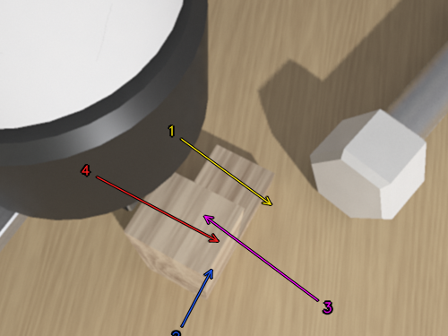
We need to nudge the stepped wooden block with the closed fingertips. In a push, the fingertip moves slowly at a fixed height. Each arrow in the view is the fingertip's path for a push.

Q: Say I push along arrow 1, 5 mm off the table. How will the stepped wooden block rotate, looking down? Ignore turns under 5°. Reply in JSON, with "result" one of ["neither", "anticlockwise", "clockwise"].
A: {"result": "clockwise"}
